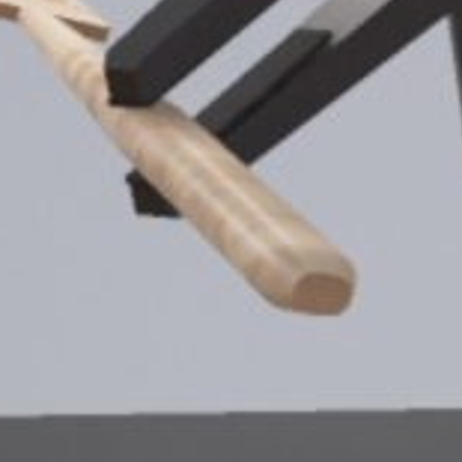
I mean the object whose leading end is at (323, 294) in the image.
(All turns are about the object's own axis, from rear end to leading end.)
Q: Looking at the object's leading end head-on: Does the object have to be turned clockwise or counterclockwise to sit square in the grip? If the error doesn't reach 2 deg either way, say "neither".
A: Counterclockwise
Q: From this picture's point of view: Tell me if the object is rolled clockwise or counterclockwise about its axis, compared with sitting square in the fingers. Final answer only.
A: Clockwise
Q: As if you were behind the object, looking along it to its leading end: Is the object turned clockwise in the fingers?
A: No
